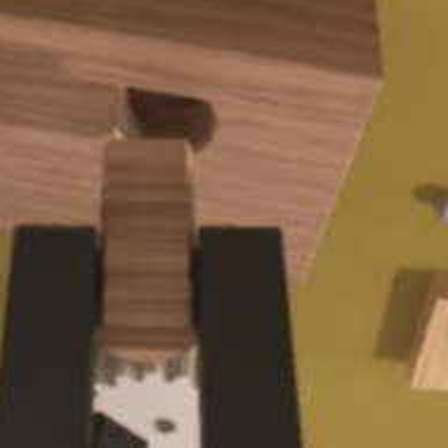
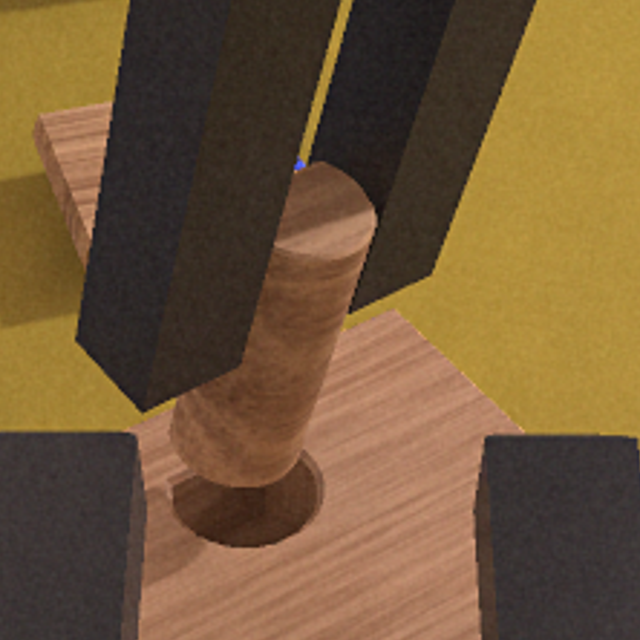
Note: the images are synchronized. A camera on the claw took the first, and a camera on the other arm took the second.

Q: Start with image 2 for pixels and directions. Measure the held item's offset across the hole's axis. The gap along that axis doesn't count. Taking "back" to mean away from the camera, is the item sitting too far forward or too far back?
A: too far forward
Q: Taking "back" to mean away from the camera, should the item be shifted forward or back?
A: back
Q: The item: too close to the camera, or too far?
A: Too close
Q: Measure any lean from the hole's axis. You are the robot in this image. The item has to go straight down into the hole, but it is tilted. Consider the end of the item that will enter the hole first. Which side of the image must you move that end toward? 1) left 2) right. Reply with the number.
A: 2
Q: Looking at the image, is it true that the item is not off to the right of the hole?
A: Yes
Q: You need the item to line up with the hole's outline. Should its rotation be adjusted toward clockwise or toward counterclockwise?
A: It should be adjusted toward clockwise.
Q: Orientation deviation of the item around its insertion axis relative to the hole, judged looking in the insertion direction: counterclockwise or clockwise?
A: counterclockwise
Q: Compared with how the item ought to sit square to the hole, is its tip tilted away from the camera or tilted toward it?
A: Away from the camera
